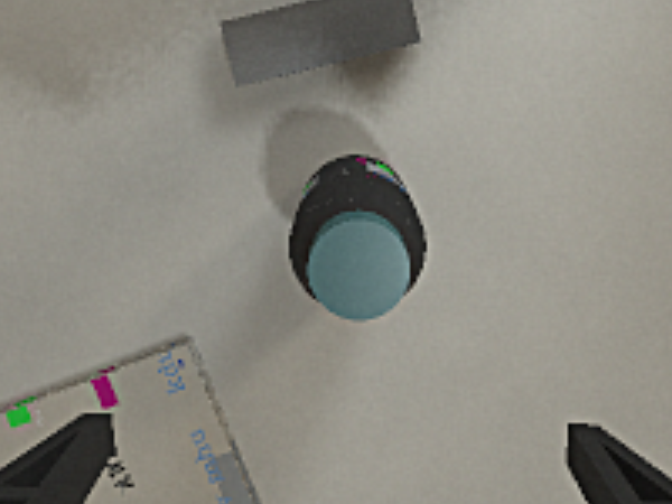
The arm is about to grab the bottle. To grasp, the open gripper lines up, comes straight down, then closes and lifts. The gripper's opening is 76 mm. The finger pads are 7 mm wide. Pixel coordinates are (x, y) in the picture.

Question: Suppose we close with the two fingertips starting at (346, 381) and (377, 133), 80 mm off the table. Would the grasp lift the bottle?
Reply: Yes
